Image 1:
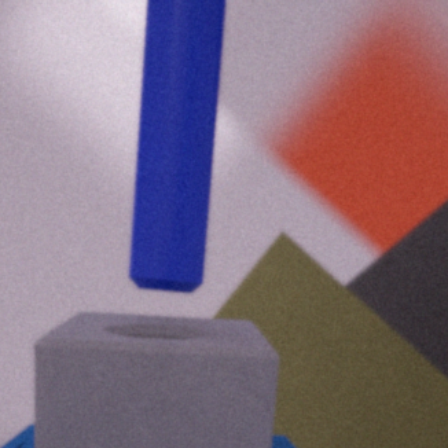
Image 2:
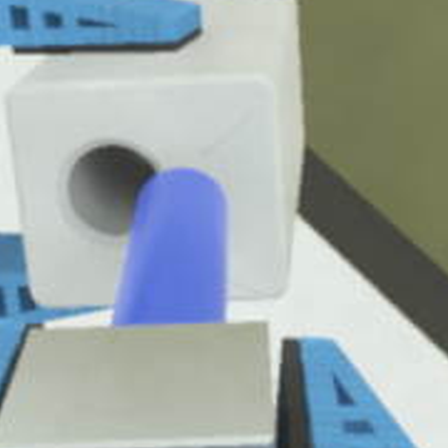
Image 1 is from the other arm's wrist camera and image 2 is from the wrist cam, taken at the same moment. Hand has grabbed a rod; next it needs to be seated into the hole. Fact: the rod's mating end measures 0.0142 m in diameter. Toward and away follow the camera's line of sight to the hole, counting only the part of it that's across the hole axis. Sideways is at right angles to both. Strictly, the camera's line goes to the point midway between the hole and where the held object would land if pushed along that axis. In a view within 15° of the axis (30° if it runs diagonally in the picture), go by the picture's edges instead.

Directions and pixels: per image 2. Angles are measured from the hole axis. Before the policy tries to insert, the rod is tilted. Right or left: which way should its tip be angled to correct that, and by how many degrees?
Right, 5 degrees
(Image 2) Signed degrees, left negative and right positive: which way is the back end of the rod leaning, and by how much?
+5°
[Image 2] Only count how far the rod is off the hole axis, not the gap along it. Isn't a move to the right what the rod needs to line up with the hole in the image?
No
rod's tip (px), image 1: [165, 291]
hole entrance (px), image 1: [156, 331]
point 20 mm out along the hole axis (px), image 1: [161, 211]
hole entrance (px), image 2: [113, 193]
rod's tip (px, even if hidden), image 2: [183, 207]
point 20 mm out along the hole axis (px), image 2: [89, 235]
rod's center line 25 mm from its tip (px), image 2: [175, 269]
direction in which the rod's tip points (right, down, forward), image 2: [-0.03, -0.39, 0.92]
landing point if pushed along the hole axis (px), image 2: [187, 195]
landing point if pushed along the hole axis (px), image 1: [163, 323]
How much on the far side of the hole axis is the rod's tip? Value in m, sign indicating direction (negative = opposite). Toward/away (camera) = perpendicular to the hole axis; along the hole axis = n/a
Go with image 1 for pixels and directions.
+0.0120
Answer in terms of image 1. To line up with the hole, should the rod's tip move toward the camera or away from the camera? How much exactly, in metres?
toward, 0.0120 m
